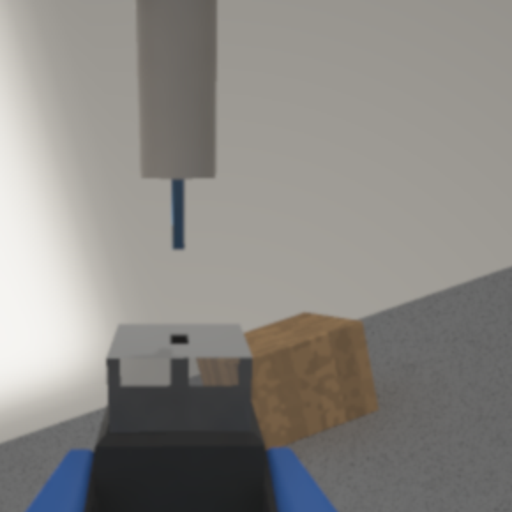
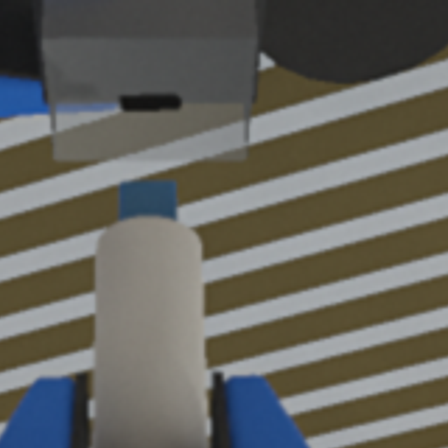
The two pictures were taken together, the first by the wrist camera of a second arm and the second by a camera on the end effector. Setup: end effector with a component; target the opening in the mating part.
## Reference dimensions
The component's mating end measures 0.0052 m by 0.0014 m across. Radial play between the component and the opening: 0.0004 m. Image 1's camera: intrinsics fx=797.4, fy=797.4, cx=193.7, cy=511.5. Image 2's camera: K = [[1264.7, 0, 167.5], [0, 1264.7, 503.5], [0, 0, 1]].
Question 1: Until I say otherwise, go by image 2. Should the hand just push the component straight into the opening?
Yes. It's lined up and straight, so push it straight in.
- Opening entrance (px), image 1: (179, 339)
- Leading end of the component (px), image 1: (178, 247)
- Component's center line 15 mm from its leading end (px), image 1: (177, 94)
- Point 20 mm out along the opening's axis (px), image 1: (177, 149)
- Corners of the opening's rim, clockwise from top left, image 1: (170, 334), (188, 334), (188, 344), (169, 344)
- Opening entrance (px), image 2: (150, 102)
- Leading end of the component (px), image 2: (148, 185)
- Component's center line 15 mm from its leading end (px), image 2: (149, 321)
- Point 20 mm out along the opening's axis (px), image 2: (152, 272)
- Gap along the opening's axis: 0.010 m
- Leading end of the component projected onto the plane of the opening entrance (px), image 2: (147, 103)
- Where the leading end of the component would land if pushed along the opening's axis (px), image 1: (179, 339)
